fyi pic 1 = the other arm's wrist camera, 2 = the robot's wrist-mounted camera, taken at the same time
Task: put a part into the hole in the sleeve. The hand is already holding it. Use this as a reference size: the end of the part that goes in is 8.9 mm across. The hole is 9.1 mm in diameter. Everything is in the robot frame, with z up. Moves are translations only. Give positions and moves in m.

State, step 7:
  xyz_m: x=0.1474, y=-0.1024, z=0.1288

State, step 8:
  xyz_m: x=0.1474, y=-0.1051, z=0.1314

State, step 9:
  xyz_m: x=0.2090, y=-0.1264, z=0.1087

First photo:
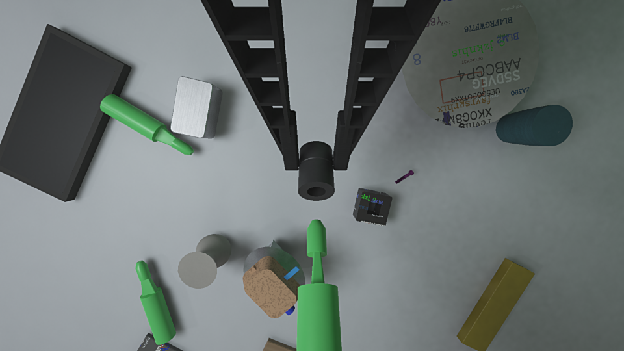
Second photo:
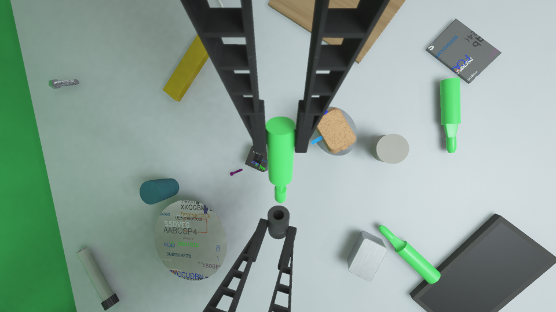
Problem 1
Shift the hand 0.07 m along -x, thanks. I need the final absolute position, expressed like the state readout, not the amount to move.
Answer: x=0.1390, y=-0.1264, z=0.1087
